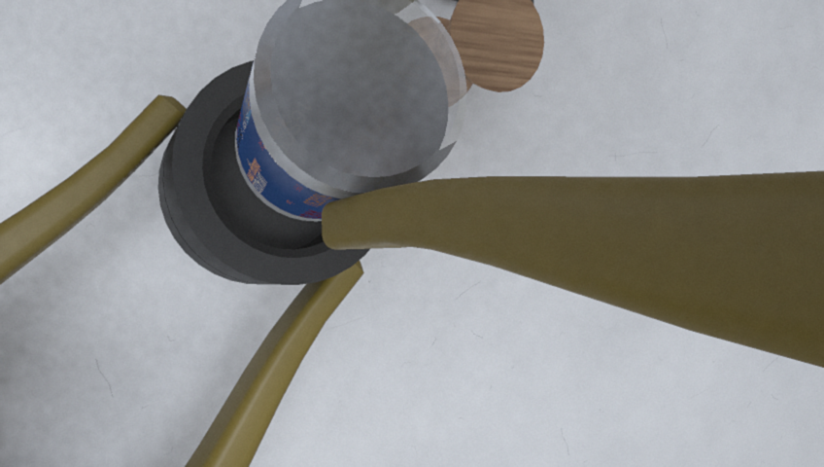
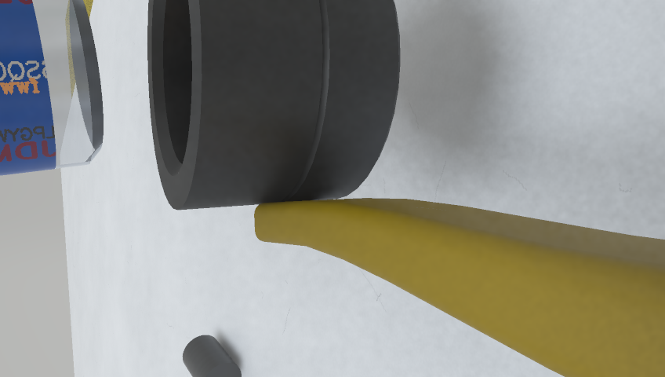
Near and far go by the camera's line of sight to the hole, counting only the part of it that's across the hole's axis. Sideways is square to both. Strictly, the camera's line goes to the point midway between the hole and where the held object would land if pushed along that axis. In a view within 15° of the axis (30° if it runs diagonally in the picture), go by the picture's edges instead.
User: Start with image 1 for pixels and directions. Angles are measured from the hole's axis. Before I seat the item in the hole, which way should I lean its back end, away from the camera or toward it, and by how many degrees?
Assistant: Away from the camera, by 7 degrees.

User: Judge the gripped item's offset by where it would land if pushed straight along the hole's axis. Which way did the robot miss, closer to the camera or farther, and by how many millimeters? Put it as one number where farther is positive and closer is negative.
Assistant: +1.4 mm

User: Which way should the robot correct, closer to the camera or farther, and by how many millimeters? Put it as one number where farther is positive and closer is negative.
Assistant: -1.4 mm

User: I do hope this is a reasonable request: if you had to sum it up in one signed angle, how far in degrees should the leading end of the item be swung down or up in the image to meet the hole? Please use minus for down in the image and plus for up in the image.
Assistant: +4°

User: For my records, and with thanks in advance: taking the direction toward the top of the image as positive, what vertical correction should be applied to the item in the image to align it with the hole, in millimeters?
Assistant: -2.2 mm
